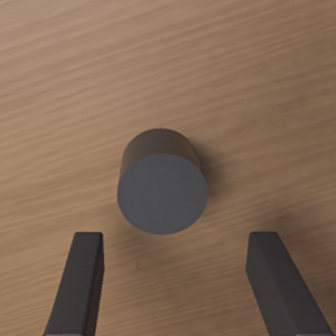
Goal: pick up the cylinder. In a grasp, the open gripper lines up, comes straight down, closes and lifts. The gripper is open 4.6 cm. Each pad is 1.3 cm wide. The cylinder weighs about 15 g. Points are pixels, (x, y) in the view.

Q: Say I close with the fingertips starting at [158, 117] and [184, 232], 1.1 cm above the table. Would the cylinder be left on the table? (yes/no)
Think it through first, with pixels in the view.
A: Way in: clear.
The fingers overlap it by 1.3 cm from their tips.
Width at the pads: 2.8 cm
Once gripped, the pads press on it head-on.
Weight: about 15 g
Center of mass: [161, 179], 0.4 cm horizontally from the middle of where it's gripped
The pads can hold that.
Answer: no
